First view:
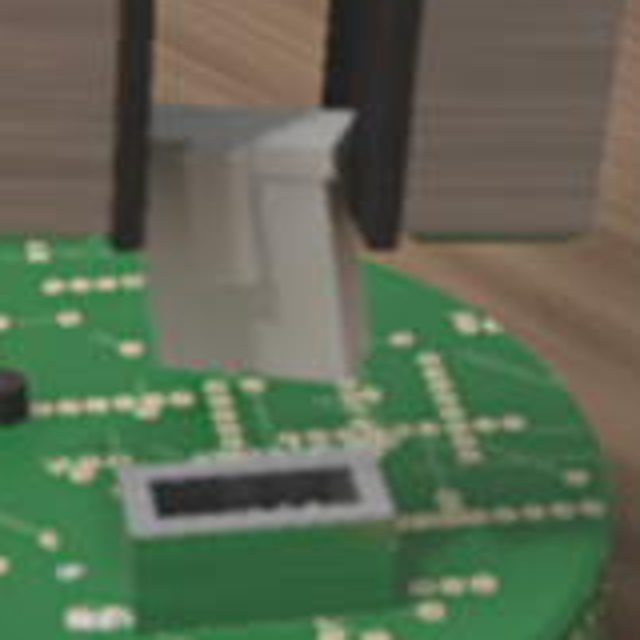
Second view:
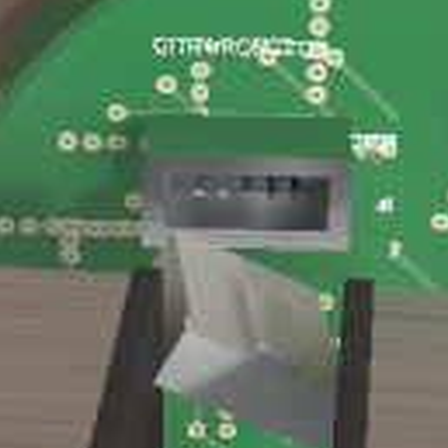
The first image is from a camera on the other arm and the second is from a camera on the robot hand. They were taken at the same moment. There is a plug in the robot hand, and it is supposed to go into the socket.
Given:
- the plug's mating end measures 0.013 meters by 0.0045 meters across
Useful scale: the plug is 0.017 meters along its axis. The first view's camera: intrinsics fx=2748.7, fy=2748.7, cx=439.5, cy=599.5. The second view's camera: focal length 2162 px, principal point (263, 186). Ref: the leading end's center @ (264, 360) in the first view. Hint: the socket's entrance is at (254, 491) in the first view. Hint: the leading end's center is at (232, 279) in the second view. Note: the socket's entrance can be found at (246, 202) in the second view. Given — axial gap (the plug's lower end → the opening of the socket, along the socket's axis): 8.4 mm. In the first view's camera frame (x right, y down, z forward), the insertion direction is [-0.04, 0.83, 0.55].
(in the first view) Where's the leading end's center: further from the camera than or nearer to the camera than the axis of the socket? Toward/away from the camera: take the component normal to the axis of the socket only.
further

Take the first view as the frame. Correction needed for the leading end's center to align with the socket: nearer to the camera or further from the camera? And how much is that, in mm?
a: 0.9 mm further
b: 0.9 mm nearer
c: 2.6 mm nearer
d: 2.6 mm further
c

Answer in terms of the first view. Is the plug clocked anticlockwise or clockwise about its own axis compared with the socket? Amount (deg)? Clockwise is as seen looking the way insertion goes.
clockwise, 28.6°

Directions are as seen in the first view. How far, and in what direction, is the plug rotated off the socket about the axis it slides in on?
28.6 degrees clockwise

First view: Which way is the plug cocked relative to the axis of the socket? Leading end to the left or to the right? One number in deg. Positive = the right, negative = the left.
7.0

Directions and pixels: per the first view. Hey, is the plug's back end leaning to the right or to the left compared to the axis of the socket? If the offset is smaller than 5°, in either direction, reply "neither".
left

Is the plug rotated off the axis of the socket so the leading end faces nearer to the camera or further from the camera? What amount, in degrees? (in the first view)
further, 1.2°

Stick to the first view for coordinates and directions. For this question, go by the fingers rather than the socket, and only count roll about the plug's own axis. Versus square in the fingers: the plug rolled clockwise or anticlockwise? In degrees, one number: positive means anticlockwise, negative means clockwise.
-28.5
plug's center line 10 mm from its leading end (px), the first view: (245, 223)
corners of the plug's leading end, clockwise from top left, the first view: (183, 336), (369, 350), (348, 386), (158, 370)
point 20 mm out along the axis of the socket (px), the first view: (255, 215)
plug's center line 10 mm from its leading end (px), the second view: (246, 344)
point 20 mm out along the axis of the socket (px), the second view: (243, 328)
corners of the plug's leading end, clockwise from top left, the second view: (174, 225), (316, 287), (288, 330), (147, 270)
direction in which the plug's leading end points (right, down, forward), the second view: [-0.12, -0.46, 0.88]
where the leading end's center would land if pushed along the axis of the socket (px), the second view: (234, 228)
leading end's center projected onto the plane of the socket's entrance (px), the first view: (263, 471)

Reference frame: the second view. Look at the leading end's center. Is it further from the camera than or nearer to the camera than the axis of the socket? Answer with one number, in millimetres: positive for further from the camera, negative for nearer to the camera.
2.5

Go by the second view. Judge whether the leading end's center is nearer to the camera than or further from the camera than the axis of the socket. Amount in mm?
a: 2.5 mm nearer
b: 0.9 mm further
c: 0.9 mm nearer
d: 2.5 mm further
d
